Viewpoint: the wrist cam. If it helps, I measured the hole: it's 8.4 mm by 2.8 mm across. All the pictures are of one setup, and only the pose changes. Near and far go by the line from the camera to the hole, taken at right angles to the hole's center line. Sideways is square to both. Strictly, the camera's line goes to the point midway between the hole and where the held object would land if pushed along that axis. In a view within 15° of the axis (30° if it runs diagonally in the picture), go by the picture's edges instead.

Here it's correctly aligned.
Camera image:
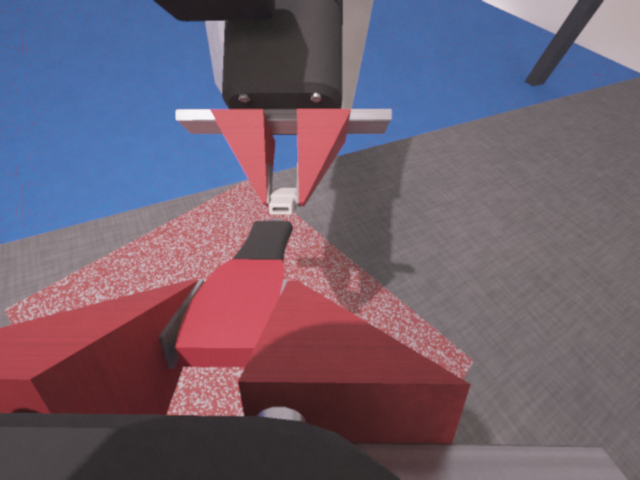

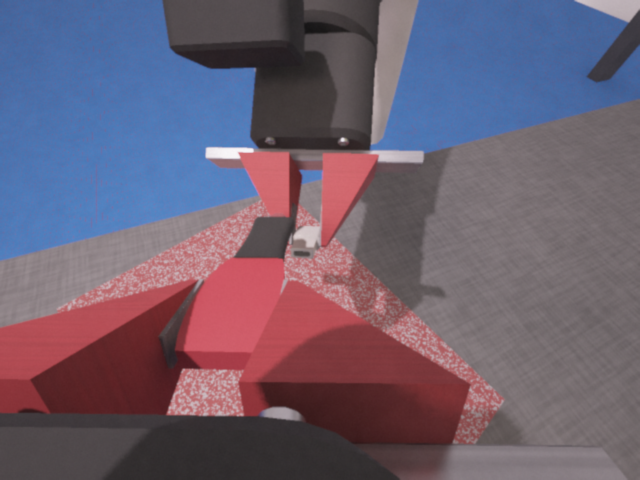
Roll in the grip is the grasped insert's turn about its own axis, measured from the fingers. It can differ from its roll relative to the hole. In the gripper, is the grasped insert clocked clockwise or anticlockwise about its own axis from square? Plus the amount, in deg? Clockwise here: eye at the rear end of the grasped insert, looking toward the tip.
0°
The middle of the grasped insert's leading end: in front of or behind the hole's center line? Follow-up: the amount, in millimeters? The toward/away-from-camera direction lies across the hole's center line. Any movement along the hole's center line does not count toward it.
In front, 14.0 mm
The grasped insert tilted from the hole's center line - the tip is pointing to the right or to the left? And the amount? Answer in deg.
Left, 6°

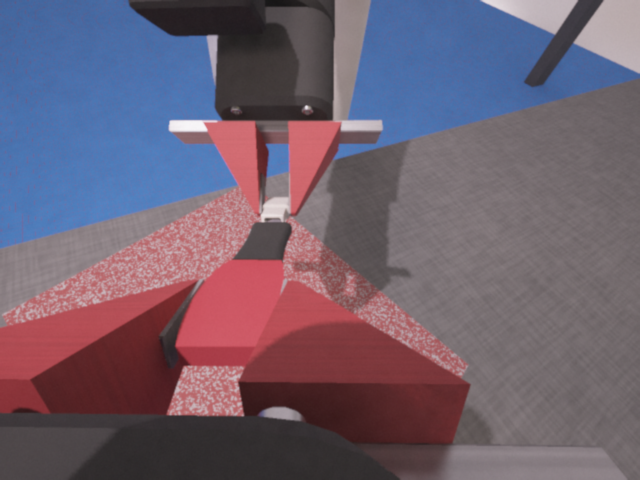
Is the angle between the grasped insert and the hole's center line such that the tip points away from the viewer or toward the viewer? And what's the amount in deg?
Away, 1°
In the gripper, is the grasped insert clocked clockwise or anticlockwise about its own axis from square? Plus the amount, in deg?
0°
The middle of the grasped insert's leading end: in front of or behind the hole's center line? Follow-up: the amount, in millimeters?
In front, 5.7 mm
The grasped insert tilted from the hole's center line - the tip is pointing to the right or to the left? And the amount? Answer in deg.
0°

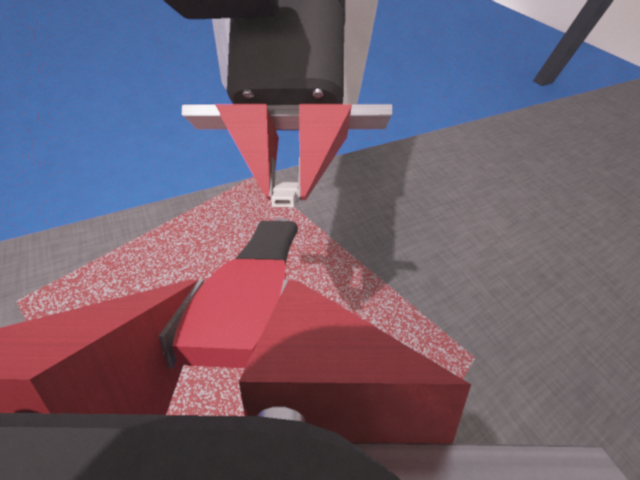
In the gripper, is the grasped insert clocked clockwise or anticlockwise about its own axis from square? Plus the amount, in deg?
0°
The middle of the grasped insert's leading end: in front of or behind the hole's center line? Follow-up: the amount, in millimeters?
Behind, 0.7 mm
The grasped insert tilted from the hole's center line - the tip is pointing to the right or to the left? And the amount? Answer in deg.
Right, 1°

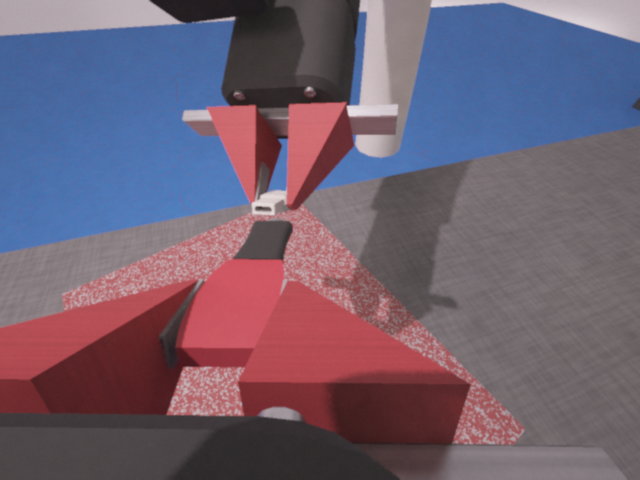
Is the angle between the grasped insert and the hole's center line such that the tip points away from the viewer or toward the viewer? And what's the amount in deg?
Away, 8°
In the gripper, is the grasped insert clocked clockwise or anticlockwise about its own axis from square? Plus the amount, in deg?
0°
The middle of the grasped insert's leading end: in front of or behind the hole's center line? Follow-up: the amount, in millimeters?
In front, 3.5 mm
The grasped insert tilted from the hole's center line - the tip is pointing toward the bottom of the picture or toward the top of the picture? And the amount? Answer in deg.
Up, 11°

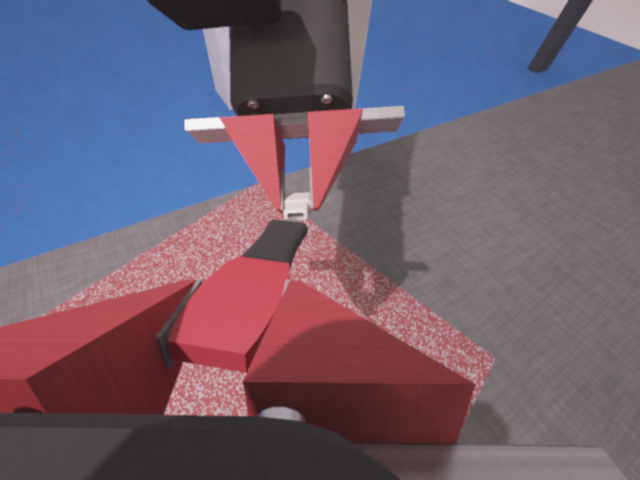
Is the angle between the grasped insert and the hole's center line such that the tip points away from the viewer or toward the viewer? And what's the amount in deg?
Toward, 2°
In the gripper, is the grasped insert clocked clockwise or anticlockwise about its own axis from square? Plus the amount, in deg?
Clockwise, 4°
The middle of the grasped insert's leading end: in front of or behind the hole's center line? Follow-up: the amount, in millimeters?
In front, 1.6 mm
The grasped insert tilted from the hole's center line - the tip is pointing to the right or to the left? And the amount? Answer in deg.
Right, 7°

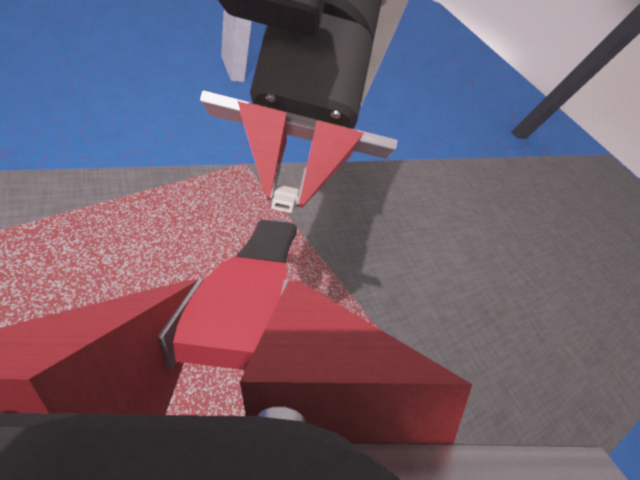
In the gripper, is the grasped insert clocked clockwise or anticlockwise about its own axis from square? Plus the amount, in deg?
Clockwise, 7°
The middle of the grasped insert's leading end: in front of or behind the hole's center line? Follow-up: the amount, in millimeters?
In front, 3.3 mm
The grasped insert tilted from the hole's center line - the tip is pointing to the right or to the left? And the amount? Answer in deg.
Right, 2°

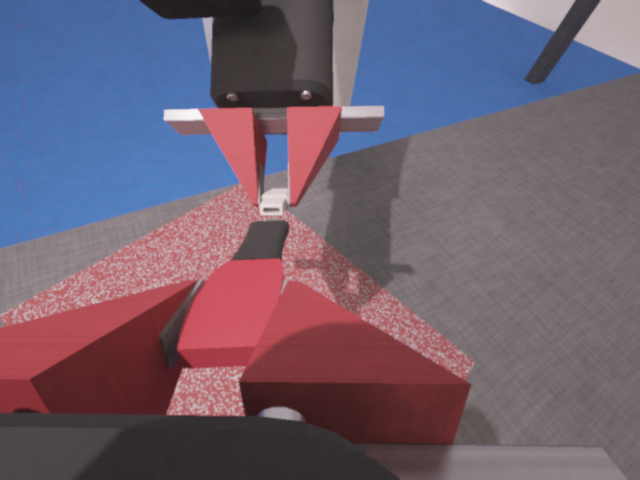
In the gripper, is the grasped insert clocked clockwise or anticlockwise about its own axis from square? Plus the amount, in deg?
Anticlockwise, 2°
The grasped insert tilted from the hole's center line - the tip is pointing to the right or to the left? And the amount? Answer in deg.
Left, 1°
